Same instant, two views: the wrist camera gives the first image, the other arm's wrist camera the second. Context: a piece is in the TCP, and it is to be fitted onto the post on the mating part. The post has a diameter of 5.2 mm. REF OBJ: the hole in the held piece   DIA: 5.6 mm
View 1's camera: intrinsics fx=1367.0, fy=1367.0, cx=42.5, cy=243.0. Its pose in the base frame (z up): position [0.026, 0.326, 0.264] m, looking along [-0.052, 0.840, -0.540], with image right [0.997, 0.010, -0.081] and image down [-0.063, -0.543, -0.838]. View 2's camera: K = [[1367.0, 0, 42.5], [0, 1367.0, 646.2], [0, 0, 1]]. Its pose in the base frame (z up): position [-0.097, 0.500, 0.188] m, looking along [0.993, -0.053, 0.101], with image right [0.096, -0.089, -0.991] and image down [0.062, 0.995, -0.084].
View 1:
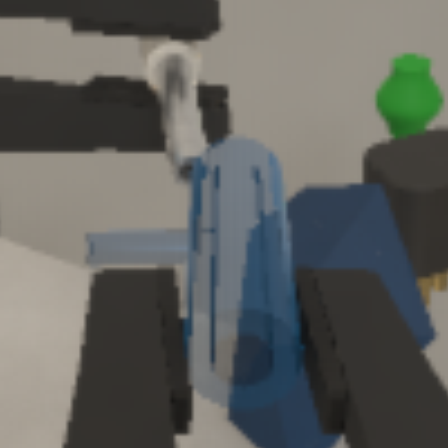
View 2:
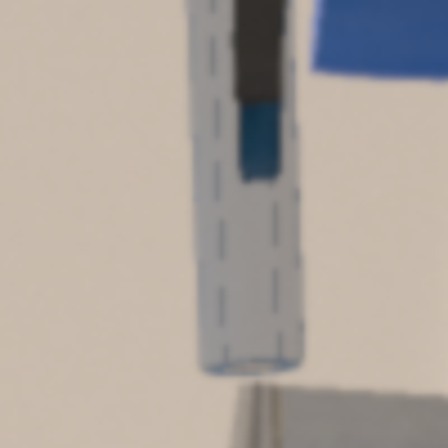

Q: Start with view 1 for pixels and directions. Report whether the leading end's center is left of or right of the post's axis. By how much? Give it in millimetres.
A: right, 5.1 mm

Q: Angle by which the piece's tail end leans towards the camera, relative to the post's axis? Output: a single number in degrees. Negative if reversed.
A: 6

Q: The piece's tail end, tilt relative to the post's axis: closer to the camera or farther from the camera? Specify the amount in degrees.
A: closer, 6°

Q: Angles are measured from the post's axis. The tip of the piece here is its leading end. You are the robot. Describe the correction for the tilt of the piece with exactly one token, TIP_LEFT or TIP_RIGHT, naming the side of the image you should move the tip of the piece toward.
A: TIP_LEFT

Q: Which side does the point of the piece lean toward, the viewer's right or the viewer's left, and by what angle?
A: The viewer's right, 4°

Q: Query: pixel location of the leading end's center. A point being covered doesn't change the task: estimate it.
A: (236, 178)

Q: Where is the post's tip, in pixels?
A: (190, 172)

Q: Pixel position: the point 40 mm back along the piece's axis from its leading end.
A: (242, 357)

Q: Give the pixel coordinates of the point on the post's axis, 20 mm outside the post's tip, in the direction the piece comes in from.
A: (205, 262)

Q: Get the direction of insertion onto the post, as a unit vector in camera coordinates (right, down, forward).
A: [0.01, -0.52, 0.86]

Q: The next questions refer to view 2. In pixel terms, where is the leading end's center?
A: (252, 368)

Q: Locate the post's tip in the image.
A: (258, 387)

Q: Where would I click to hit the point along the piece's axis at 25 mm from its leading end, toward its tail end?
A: (243, 118)

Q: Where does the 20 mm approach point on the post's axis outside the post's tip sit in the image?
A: (269, 186)

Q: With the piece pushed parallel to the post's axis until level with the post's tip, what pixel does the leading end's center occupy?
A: (250, 399)

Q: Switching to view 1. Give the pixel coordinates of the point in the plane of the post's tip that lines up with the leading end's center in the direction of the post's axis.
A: (233, 165)
